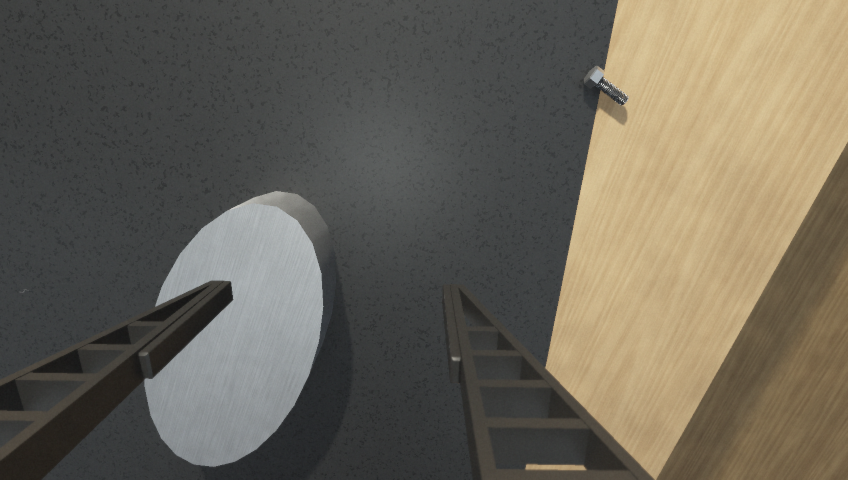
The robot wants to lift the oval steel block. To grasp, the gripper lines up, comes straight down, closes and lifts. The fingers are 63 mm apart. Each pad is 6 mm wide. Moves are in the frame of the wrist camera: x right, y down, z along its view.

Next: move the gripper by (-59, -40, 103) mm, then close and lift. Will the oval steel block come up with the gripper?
No.

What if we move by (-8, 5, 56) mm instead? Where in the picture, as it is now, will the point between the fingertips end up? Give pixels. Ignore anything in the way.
(346, 287)

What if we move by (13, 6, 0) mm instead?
(379, 310)

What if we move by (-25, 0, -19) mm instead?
(226, 300)
